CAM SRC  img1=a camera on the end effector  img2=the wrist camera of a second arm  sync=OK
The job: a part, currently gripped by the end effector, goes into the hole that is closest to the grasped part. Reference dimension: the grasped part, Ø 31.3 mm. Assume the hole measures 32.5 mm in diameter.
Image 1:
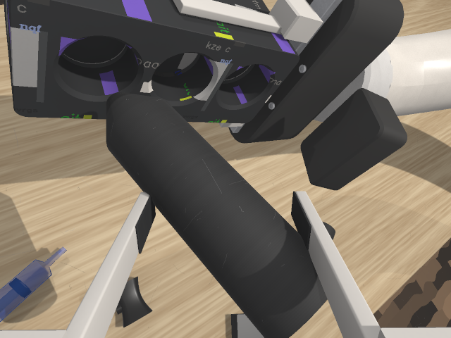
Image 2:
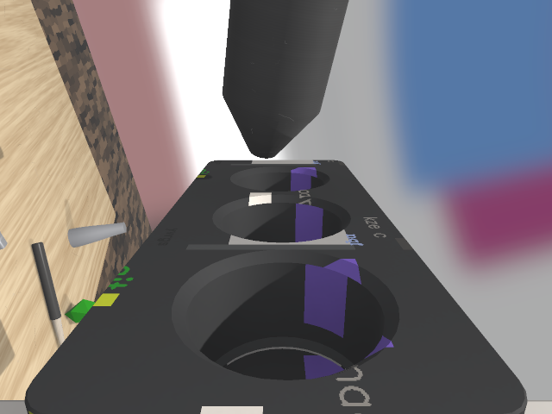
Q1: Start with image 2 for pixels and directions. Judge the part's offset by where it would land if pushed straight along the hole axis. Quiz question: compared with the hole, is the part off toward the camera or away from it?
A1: Toward it
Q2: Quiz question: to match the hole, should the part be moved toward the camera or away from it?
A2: Away from it
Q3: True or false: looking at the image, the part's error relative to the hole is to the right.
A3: False
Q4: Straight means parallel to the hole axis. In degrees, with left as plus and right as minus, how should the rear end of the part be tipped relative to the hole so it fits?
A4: +10°
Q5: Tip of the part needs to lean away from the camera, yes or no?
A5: No
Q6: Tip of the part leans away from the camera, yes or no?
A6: Yes
